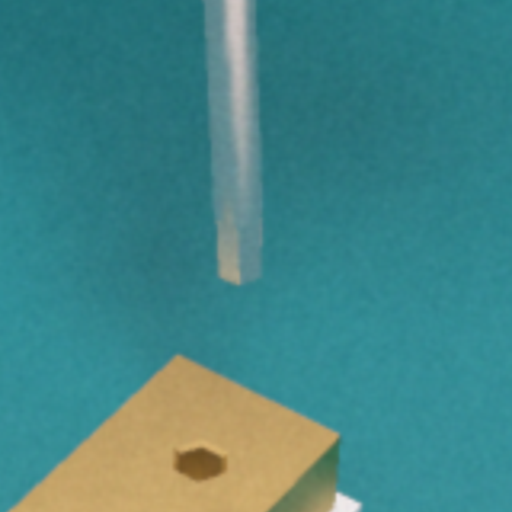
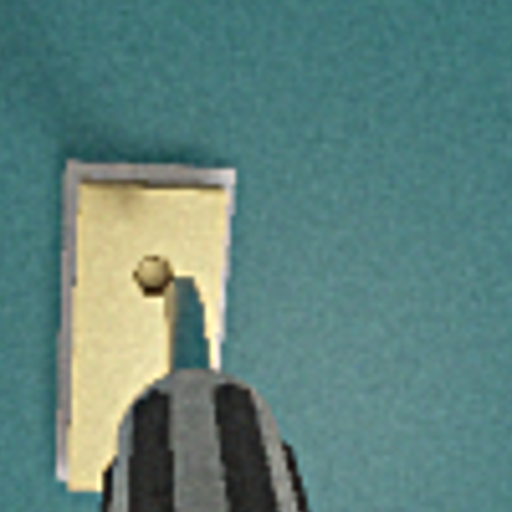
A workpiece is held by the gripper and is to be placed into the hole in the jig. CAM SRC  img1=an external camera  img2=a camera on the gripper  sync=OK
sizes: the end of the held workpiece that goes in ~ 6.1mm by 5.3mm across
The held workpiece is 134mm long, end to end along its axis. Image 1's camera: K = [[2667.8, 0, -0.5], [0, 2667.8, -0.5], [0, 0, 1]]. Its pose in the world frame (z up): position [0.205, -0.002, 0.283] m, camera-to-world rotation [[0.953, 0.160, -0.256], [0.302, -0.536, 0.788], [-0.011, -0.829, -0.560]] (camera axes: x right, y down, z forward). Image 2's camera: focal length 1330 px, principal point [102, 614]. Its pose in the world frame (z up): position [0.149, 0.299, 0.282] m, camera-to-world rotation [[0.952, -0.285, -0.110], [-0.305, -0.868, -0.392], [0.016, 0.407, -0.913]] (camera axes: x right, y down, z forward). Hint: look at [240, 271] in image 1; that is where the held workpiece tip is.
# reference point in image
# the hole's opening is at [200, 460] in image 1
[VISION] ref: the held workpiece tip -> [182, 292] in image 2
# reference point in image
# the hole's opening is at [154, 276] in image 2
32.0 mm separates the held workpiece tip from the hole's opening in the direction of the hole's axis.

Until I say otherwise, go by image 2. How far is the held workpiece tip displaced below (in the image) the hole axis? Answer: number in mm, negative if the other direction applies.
-3.1

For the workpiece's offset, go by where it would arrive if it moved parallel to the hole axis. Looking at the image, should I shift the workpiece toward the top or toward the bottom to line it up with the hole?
Shift it toward the bottom of the image.

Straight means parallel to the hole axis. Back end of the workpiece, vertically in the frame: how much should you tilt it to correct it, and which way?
3°, up
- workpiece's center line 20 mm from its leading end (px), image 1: [235, 147]
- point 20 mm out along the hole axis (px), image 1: [205, 347]
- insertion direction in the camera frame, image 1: [0.01, 0.83, 0.56]
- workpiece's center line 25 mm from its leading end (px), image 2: [186, 333]
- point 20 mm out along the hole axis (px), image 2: [160, 297]
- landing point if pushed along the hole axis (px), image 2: [170, 259]
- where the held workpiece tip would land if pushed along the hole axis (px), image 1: [231, 456]
